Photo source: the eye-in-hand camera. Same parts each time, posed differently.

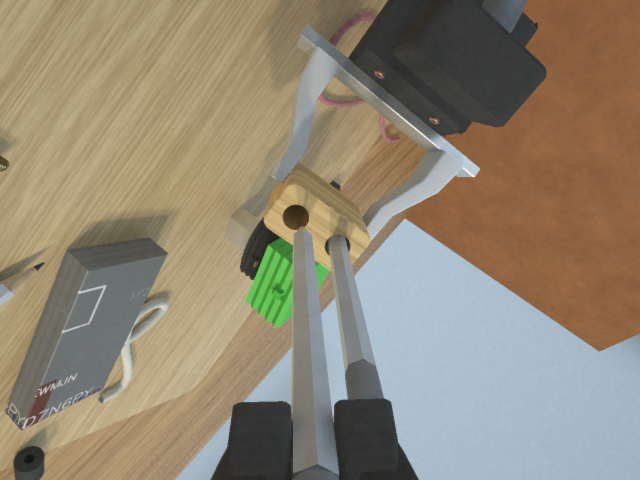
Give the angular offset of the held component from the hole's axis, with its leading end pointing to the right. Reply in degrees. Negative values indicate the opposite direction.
-2
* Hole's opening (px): (295, 217)
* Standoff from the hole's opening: 1 mm

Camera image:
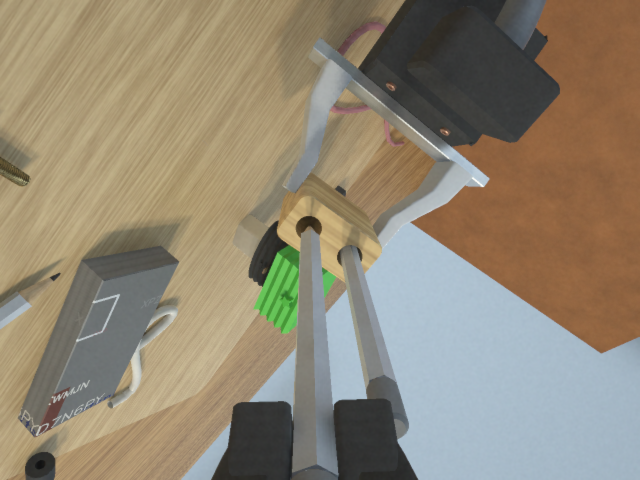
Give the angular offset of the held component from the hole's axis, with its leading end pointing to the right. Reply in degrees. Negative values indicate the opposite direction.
0
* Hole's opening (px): (308, 228)
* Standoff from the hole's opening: 1 mm

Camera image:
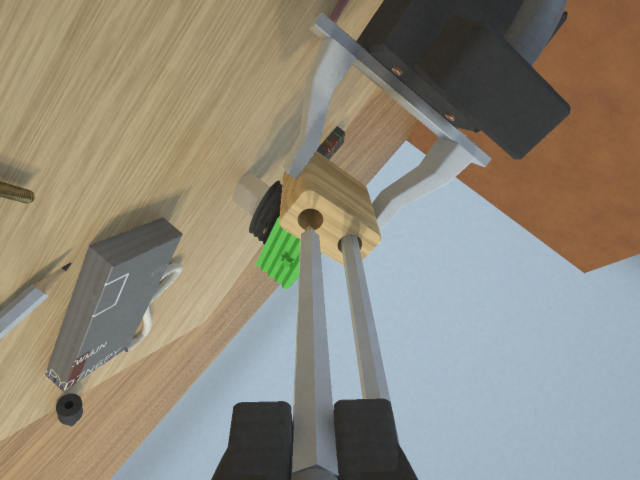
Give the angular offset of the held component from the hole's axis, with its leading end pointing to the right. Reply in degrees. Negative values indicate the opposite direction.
0
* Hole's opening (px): (310, 219)
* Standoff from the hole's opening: 6 mm

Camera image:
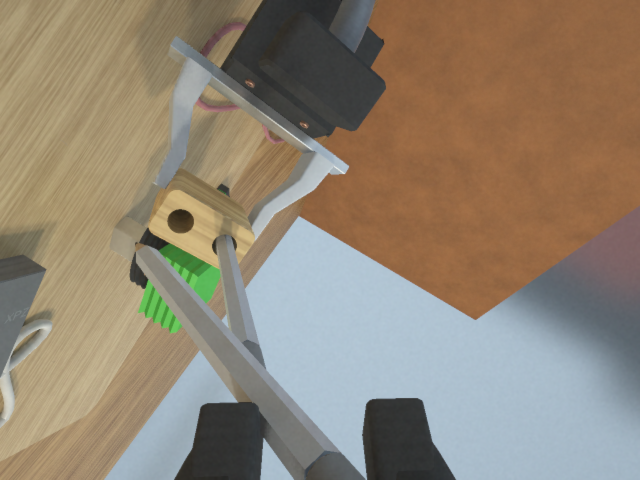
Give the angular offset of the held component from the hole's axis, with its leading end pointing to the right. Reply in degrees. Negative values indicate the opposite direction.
-18
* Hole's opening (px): (180, 221)
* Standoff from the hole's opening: 24 mm

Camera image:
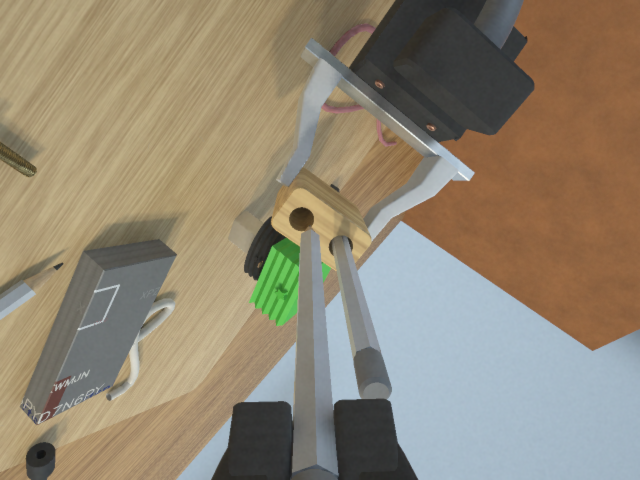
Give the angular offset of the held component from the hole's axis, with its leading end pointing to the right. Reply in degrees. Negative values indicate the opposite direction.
1
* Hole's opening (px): (301, 219)
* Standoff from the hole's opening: 11 mm

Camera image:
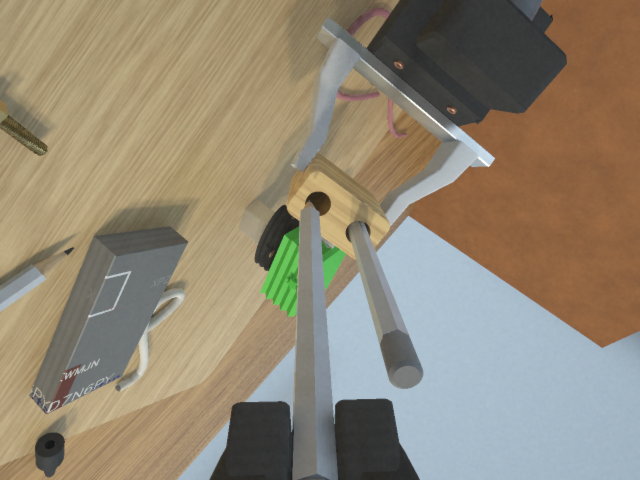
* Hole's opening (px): (318, 203)
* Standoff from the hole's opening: 8 mm

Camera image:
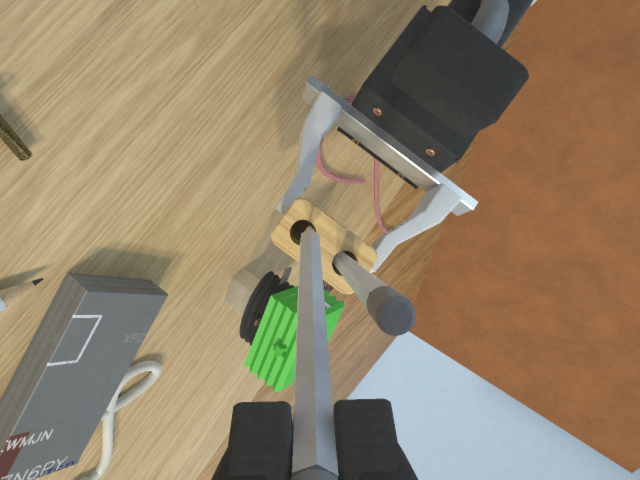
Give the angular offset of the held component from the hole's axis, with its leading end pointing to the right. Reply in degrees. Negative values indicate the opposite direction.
1
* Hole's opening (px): (303, 232)
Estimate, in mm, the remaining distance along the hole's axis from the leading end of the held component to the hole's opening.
Unclear when looking along the axis: roughly 0 to 3 mm. A side view would settle it.

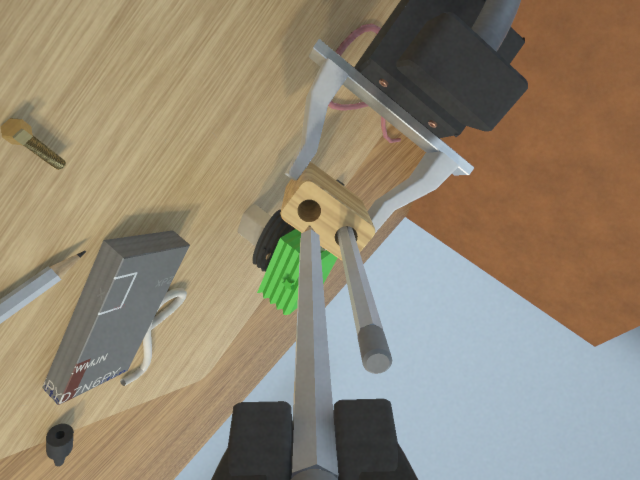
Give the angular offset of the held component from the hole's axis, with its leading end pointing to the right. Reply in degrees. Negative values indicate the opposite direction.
0
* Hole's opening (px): (309, 210)
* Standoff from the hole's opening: 24 mm
